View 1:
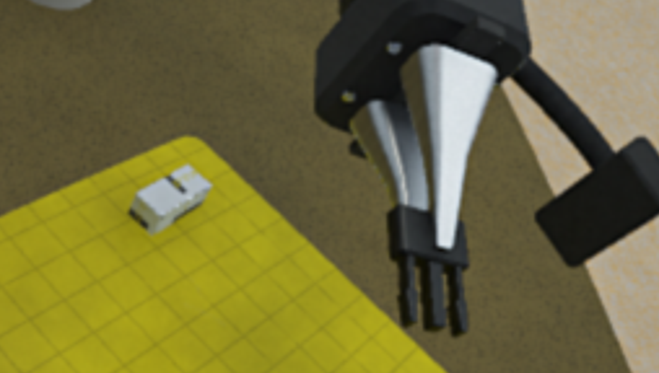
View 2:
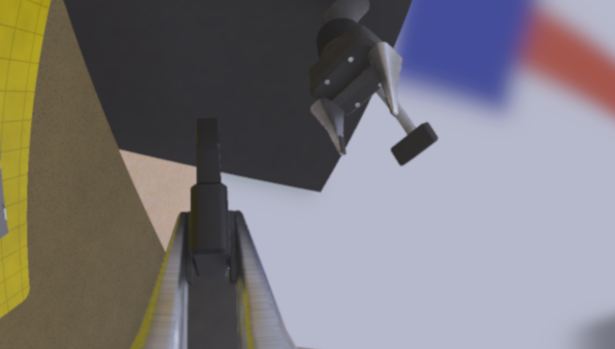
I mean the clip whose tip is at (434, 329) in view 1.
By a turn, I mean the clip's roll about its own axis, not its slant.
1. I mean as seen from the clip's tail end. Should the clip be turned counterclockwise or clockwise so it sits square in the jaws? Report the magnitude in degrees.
Clockwise, 1°

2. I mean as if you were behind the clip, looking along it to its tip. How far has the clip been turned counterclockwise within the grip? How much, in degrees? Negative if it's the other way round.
1

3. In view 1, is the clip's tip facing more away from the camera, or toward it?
Toward
